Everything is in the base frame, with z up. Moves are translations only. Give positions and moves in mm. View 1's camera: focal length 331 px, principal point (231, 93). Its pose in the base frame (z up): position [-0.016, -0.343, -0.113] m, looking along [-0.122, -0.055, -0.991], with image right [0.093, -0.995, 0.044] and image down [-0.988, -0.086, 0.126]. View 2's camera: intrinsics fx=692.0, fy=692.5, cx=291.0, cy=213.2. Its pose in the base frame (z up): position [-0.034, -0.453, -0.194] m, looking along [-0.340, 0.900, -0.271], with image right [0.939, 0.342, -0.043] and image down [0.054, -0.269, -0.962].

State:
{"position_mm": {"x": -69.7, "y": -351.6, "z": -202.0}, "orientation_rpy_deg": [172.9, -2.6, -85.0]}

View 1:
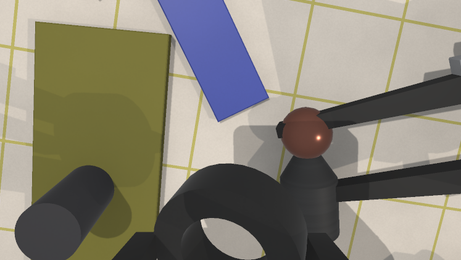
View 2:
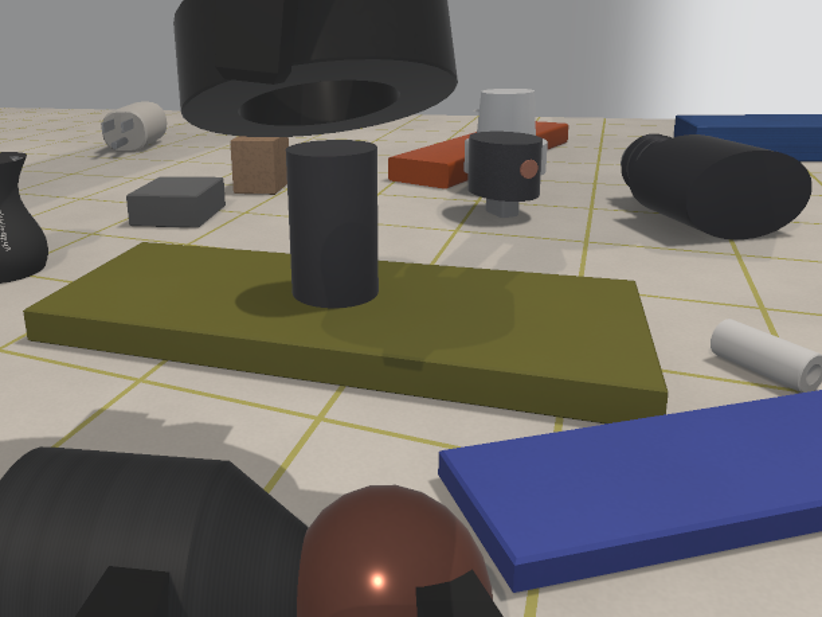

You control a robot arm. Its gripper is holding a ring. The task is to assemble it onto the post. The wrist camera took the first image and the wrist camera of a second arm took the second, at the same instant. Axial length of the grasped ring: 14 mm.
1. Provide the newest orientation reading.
[172.9, -2.6, -85.0]
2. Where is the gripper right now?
{"x": -69.7, "y": -351.6, "z": -202.0}
